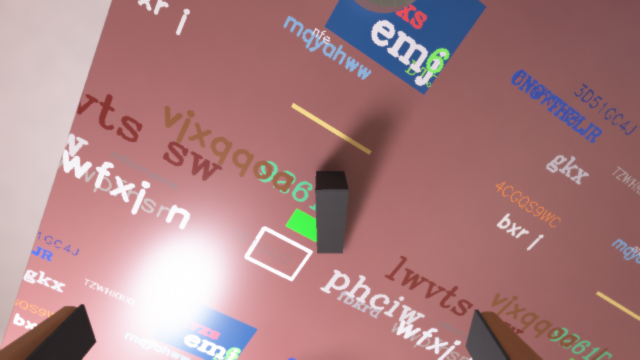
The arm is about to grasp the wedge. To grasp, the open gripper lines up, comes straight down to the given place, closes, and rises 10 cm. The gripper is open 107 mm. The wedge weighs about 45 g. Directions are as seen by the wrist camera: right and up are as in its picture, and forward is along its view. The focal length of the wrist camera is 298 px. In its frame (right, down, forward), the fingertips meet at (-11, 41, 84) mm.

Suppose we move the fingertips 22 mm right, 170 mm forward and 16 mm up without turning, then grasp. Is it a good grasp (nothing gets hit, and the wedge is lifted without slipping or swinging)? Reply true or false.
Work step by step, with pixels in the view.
Open fingertips: (270, 208) and (395, 209)
Their height above the table: 20 mm
Way in: clear.
The fingers overlap it by 14 mm from their tips.
Width at the pads: 24 mm
Once gripped, the pads press on it head-on.
Weight: about 45 g
Center of mass: (330, 208), 2 mm horizontally from the middle of where it's gripped
The pads can hold that.
Answer: true
